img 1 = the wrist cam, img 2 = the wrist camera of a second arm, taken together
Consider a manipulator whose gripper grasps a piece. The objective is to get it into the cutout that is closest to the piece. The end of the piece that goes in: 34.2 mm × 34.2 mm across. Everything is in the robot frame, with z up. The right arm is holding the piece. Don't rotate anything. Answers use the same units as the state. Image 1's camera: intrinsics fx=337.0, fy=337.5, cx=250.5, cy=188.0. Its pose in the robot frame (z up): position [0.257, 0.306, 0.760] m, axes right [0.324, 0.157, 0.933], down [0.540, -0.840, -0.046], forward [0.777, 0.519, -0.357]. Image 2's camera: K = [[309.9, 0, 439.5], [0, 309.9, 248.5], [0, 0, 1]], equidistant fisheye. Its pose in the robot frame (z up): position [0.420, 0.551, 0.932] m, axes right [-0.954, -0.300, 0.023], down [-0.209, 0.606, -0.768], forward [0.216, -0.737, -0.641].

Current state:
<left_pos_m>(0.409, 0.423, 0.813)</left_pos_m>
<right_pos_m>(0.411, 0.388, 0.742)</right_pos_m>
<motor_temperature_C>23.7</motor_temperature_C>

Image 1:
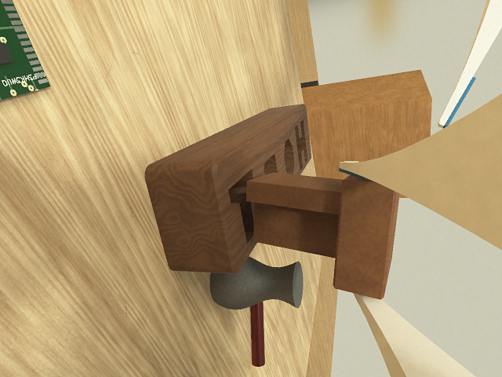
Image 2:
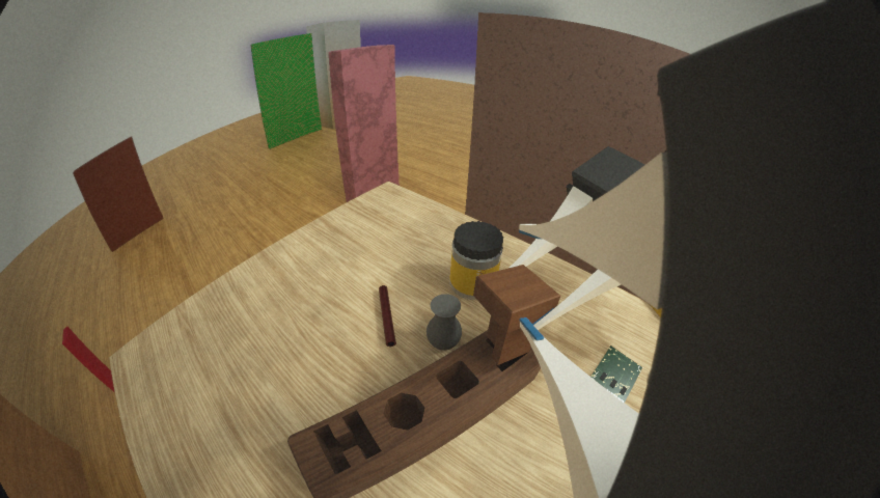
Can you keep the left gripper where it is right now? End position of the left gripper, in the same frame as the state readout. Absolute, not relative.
(0.409, 0.423, 0.813)
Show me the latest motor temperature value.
23.7 C
